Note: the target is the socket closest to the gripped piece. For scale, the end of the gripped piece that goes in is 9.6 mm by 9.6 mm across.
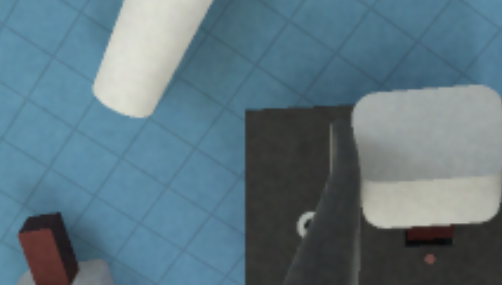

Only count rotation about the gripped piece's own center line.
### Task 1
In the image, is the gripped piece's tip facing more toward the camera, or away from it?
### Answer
Away
